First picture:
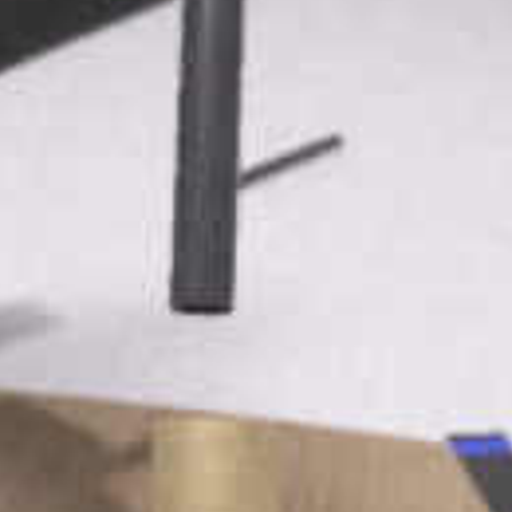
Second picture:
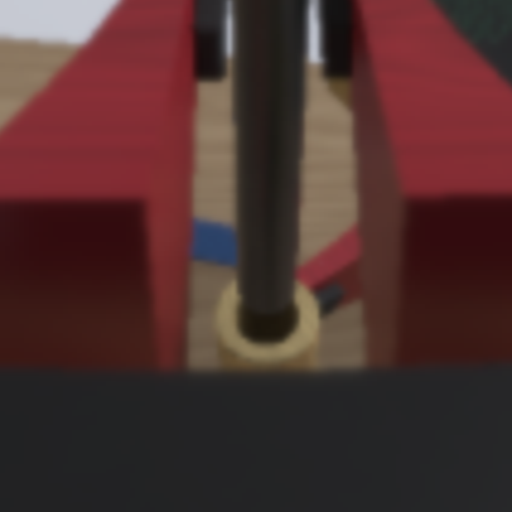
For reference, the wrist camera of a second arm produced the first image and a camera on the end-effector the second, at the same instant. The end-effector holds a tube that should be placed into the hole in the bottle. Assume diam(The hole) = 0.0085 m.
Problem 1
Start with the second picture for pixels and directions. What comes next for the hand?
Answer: Tilt the tube's rear end 3° nearer to the camera, pivoting on its leading end. Move the tube 1.9 mm further from the camera. Then slide it straight in.
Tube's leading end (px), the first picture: [201, 310]
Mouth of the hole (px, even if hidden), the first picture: [215, 424]
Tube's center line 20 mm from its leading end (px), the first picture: [208, 138]
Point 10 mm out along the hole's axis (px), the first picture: [215, 333]
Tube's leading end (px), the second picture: [266, 287]
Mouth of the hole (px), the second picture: [266, 316]
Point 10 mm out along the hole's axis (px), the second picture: [265, 283]
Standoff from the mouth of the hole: 12.9 mm
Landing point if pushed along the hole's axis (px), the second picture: [267, 329]
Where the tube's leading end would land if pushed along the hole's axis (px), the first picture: [201, 425]
